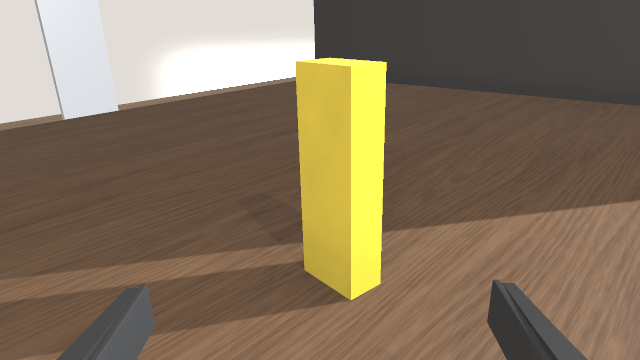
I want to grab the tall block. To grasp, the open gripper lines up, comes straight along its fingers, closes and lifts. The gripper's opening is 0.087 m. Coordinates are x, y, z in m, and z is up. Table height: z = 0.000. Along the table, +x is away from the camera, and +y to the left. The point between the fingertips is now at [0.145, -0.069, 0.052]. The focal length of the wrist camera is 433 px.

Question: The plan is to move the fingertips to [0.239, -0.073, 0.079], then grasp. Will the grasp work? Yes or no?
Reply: Yes

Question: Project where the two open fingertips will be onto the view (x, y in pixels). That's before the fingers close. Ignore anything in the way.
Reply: [228, 120] and [425, 115]

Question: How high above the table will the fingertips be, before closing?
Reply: 0.079 m

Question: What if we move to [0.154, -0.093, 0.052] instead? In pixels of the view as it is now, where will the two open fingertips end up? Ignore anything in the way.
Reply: [247, 281] and [560, 277]

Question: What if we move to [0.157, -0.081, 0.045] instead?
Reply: [210, 296] and [512, 292]
